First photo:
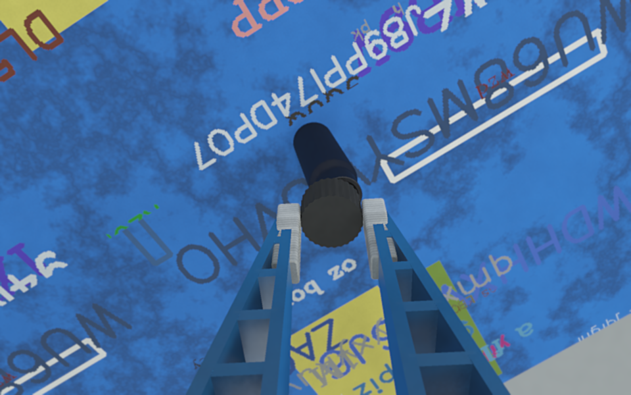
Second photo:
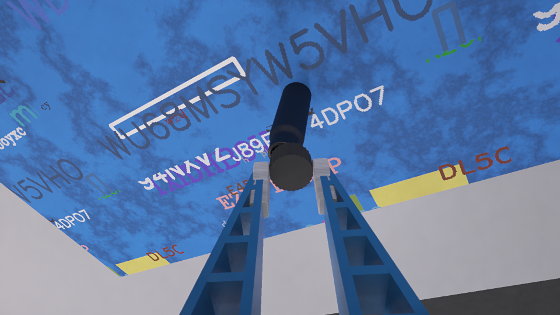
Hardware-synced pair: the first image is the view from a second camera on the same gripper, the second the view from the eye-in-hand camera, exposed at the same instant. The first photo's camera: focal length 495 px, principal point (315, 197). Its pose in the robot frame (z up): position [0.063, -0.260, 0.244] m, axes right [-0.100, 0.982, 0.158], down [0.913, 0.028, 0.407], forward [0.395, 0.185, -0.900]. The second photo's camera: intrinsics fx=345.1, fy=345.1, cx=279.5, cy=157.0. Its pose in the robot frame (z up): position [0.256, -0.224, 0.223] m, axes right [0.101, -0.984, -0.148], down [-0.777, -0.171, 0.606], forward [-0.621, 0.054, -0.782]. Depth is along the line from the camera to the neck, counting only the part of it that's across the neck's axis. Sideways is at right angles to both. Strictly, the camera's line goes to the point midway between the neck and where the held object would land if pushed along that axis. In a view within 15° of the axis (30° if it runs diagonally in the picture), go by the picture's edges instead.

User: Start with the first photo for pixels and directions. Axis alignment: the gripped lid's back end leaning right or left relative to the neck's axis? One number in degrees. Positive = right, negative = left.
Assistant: -11
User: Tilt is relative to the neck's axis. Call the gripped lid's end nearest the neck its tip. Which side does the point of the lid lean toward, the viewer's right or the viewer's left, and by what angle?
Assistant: The viewer's right, 11°
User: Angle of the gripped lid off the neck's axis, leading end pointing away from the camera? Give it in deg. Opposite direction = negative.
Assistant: -3
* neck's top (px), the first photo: (341, 197)
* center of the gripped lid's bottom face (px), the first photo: (330, 203)
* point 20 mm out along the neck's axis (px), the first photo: (352, 220)
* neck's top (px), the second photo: (282, 154)
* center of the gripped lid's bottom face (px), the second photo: (290, 160)
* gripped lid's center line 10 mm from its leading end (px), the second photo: (291, 170)
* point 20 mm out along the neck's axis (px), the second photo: (277, 178)
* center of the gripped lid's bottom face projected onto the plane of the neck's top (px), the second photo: (291, 155)
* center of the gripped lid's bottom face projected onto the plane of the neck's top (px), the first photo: (328, 198)
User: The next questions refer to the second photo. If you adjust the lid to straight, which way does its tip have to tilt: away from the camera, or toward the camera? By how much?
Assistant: Toward the camera, 8 degrees
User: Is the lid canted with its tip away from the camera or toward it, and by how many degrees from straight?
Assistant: Tip away from the camera, 8°
